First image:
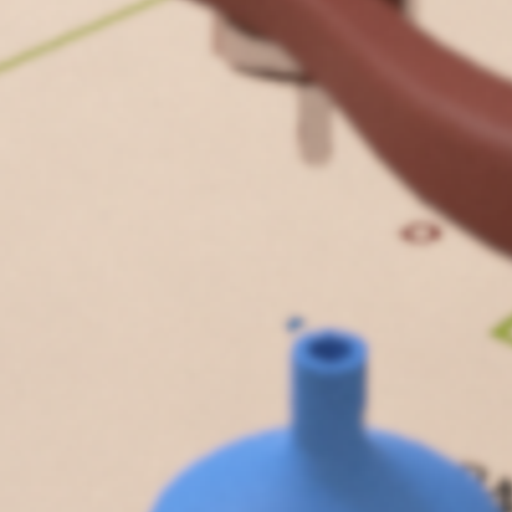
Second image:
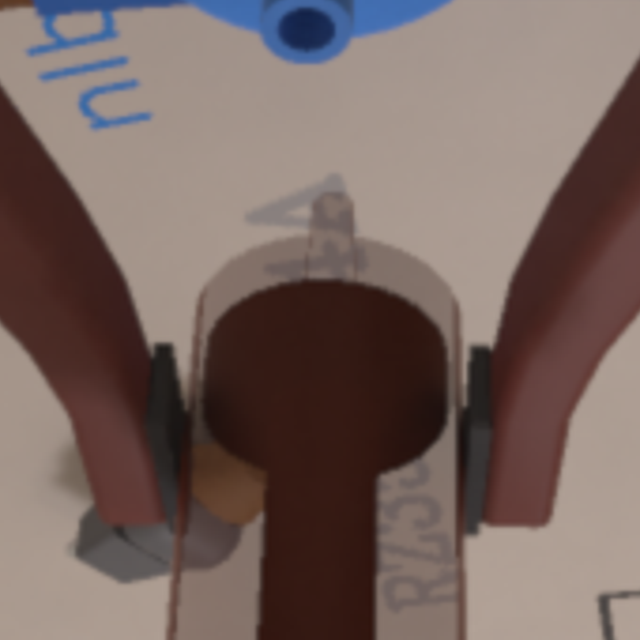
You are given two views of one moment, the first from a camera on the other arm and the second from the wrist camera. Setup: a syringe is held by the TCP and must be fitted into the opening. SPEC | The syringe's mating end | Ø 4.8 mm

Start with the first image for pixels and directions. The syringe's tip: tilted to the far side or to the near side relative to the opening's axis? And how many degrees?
2° to the near side

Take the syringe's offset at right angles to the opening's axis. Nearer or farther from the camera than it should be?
nearer

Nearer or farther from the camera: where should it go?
farther
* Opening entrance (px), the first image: (329, 349)
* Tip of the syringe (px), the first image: (315, 159)
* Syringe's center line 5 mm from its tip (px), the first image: (315, 120)
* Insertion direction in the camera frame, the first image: [-0.05, 0.89, 0.46]
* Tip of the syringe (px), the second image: (333, 205)
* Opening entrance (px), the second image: (306, 29)
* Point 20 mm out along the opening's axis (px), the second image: (298, 153)
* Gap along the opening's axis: 28.4 mm
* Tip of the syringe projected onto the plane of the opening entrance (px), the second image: (340, 23)
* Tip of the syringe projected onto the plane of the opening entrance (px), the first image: (311, 362)

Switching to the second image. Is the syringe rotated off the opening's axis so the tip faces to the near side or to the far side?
Near side

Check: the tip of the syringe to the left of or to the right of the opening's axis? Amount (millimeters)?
3.5 mm right

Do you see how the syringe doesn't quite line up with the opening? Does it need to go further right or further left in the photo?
It needs to go further left.
